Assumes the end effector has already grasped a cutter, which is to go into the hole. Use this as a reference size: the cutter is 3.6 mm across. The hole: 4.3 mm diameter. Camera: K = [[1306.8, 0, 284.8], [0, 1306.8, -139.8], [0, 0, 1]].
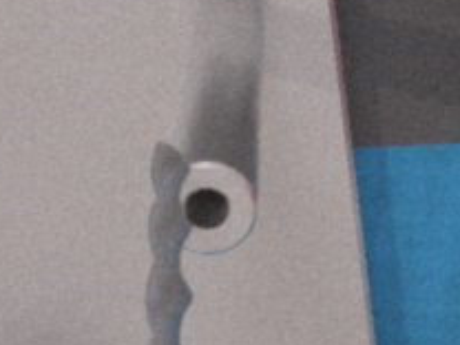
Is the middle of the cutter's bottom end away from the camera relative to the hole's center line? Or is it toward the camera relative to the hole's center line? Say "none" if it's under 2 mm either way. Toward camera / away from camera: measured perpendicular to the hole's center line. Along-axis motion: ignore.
toward
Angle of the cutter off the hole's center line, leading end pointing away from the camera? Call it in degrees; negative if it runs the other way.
-3
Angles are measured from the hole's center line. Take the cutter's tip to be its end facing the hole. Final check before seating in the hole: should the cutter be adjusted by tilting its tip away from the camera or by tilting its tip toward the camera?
It should be adjusted by tilting its tip 3° away from the camera.
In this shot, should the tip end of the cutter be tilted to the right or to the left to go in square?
It should be tilted to the right.
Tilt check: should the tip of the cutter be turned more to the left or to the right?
right
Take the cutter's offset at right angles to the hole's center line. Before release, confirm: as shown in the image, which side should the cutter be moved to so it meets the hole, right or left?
Right
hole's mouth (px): (206, 210)
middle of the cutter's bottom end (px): (171, 155)
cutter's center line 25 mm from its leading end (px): (168, 336)
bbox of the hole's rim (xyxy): [184, 190, 229, 230]
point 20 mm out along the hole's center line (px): (192, 335)
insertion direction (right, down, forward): [0.00, -0.24, 0.97]
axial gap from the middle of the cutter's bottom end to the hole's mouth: 4.5 mm
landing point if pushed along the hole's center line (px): (175, 133)
